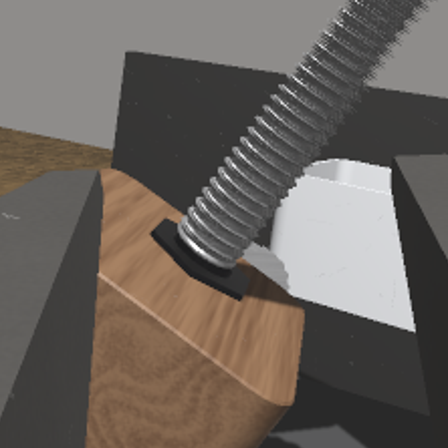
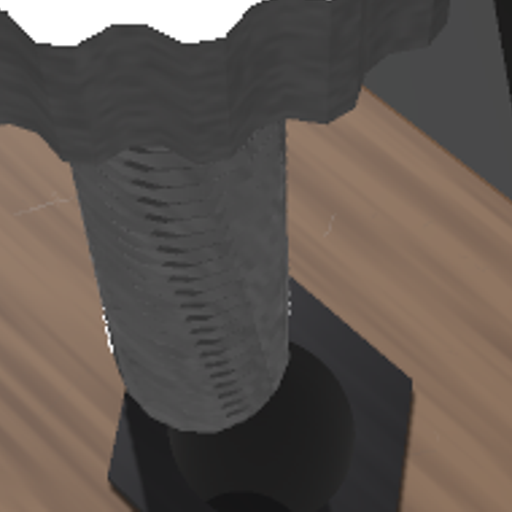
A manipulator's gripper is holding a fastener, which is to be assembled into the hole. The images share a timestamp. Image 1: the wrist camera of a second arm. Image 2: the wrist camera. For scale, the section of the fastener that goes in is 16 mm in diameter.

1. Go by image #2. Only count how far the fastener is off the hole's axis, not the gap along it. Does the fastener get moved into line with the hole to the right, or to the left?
right
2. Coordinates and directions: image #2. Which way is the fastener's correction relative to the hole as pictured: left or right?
Right
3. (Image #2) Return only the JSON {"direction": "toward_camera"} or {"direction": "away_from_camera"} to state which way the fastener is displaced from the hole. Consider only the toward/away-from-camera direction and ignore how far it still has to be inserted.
{"direction": "away_from_camera"}
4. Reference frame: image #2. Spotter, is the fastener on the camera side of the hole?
No
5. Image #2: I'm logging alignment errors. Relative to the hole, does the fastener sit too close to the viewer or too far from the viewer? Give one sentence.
It sits too far from the viewer.
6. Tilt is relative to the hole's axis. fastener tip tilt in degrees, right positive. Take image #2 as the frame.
2
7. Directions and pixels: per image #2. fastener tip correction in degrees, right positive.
-2
